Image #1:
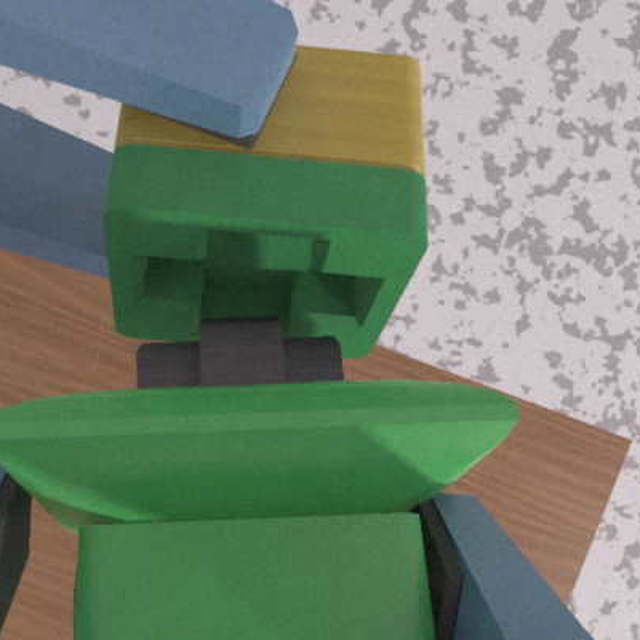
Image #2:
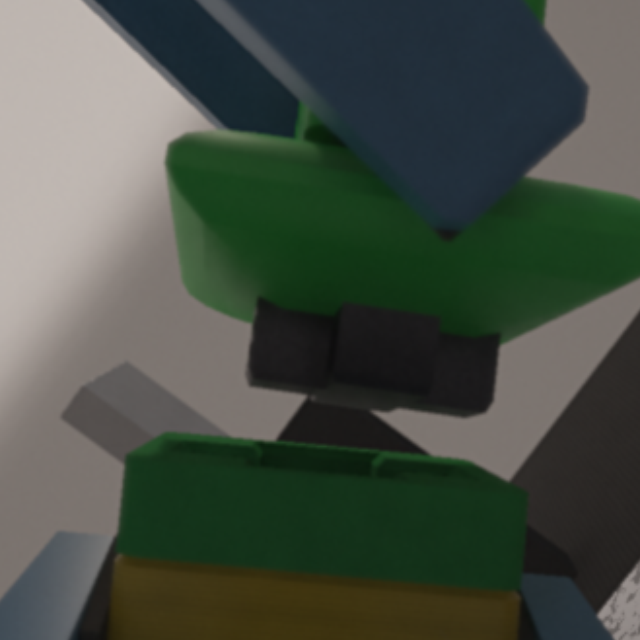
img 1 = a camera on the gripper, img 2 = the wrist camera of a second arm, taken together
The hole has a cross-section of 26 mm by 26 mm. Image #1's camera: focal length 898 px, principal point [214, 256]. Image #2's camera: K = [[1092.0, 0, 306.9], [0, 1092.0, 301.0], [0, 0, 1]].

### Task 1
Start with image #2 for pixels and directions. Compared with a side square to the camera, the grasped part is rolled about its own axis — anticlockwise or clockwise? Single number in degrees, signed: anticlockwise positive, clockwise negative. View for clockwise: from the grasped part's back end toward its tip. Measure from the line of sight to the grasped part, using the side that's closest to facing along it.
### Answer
7
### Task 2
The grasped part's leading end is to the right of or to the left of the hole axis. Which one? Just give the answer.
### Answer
Right
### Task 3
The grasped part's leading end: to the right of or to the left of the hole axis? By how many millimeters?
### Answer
Right, 3.4 mm
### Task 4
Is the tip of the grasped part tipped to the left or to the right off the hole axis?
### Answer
Left
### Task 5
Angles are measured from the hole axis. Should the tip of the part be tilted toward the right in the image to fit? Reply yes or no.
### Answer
yes
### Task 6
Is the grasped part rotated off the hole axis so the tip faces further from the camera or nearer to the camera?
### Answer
Nearer
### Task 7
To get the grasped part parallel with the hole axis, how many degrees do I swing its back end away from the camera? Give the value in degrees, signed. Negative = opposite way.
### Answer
-7
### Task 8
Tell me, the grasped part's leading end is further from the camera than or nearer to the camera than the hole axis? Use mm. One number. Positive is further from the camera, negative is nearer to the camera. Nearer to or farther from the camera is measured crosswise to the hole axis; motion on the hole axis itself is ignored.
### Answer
-1.0
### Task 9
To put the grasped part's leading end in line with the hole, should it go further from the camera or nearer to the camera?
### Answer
Further
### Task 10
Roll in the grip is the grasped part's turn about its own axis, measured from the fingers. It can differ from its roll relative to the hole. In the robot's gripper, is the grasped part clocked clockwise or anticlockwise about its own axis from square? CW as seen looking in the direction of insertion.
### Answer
Anticlockwise
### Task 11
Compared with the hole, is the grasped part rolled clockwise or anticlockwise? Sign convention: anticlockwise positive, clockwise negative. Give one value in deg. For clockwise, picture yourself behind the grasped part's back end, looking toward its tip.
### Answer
3
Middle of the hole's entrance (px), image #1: [252, 293]
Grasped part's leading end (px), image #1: [237, 351]
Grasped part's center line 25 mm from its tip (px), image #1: [249, 578]
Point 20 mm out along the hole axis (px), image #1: [242, 463]
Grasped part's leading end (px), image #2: [363, 399]
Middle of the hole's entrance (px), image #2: [321, 458]
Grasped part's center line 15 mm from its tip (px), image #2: [383, 246]
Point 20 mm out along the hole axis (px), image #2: [340, 250]
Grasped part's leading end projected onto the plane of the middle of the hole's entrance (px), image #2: [357, 462]
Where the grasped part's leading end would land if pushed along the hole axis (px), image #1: [240, 305]
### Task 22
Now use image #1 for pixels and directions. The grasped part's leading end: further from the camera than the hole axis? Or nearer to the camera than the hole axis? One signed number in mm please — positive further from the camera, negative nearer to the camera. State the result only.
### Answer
3.3
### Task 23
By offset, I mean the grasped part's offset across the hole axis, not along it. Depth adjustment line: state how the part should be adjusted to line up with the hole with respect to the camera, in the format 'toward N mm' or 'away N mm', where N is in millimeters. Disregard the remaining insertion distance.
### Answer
toward 3.3 mm
